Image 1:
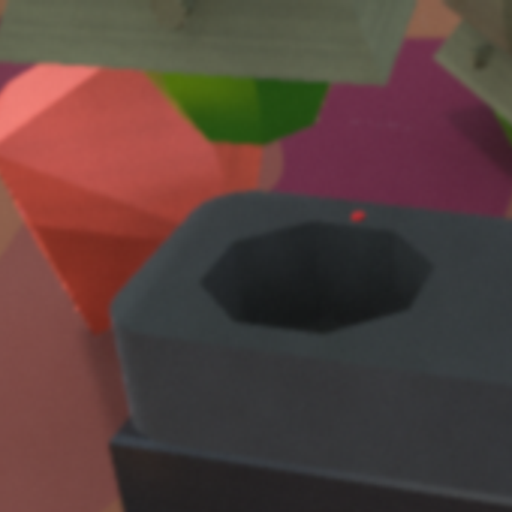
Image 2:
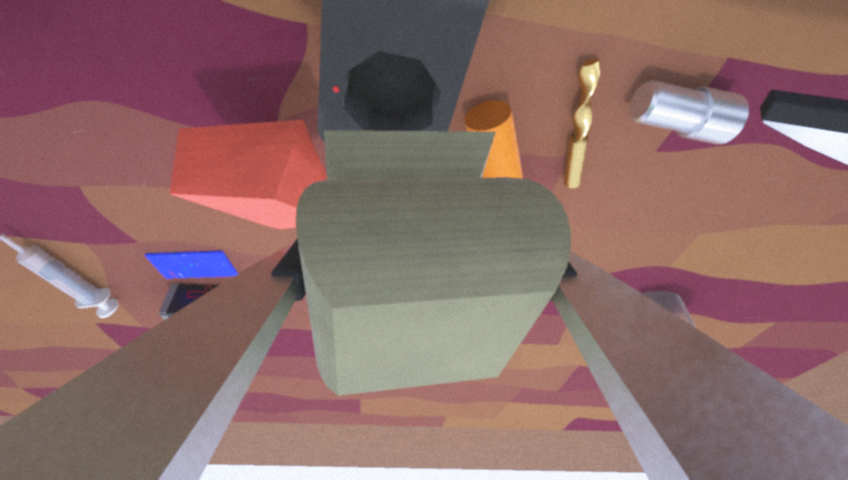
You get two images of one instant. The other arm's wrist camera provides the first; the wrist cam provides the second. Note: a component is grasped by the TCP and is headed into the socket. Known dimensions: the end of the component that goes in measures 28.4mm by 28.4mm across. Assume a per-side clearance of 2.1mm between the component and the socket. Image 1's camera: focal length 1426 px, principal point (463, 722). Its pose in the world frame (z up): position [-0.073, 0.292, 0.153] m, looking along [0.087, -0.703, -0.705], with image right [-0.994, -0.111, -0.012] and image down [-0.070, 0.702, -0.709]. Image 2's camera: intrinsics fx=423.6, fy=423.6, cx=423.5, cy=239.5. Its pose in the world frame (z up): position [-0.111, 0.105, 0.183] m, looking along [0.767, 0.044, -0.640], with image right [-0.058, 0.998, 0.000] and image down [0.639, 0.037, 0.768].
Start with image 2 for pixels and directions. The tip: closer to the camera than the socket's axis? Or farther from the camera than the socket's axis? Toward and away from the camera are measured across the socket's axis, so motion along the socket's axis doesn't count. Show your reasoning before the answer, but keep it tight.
Image 2: tip at (397, 161), socket at (391, 99)
Image 1: tip at (254, 105), socket at (317, 274)
Let g be the gap along the axis, d the offset away from image 2's camera, and s the offset to the right in image 2
s ≈ 3.4 mm
In image 2 it looks 18.5 mm out along the axis: 0.53 g + 0.85 d - 0.02 s = 18.5
In image 1 it looks 22.2 mm out along the axis: 0.89 g + 0.13 d - 0.44 s = 22.2
Solving: g = 25.8 mm, d = 5.8 mm
So: Farther
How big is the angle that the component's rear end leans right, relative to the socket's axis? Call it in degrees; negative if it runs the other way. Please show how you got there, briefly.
Tip at (397, 161)
50 mm back along its center line: (422, 294)
If it were straight, that would be at (389, 294)
The difference has a component of 33.5 px right
At about 4.06 px/mm, that's 33.5 / 4.06 = 8.3 mm
Its rear end leans asin(8.3 / 50) = 10° that way, so its tip points left
So: 10
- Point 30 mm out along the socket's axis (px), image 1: (298, 65)
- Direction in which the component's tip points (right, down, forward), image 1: [0.04, 0.58, 0.81]
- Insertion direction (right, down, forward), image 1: [0.01, 0.71, 0.71]
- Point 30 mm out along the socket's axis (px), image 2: (386, 154)
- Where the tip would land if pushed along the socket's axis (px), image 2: (400, 114)
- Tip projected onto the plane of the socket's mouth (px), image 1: (274, 282)
